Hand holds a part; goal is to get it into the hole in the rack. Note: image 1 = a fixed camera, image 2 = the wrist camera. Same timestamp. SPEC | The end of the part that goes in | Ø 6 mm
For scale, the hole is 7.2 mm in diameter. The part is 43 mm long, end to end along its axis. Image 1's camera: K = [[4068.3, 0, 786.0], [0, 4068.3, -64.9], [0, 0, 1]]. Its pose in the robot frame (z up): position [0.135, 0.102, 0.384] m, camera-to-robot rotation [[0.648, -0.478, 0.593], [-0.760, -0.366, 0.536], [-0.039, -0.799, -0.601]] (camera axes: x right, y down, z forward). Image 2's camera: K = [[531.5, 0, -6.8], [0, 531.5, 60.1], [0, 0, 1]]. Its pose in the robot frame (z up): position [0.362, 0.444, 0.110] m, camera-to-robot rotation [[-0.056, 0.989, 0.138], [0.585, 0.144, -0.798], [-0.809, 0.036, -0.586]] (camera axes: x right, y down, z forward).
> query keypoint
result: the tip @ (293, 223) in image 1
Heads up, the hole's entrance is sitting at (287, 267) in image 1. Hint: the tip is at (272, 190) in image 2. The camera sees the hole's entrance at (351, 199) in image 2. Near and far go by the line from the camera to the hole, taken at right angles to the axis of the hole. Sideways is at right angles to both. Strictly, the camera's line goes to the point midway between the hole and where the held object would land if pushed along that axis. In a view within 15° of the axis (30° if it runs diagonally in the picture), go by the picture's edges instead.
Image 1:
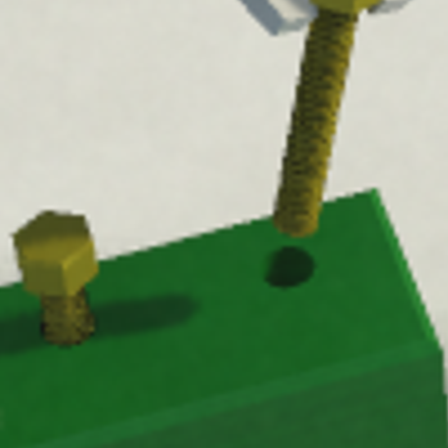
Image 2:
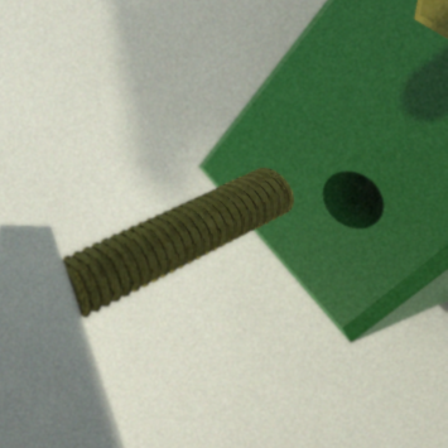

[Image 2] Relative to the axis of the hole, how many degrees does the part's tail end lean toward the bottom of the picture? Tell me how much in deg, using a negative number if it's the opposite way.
12.3
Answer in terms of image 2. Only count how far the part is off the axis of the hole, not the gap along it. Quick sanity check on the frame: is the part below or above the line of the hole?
Above
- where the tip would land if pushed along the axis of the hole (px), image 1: (301, 284)
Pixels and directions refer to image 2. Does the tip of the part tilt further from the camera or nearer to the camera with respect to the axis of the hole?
nearer
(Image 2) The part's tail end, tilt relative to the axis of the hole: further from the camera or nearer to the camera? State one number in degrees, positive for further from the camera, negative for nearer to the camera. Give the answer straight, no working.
10.3
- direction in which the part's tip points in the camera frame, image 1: [-0.22, 0.82, 0.54]
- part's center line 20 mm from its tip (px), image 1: (318, 99)
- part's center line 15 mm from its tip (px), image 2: (181, 234)
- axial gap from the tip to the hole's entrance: 11.6 mm
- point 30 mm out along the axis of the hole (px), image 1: (267, 106)
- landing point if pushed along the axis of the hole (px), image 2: (325, 183)
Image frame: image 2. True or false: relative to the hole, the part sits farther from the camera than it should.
True
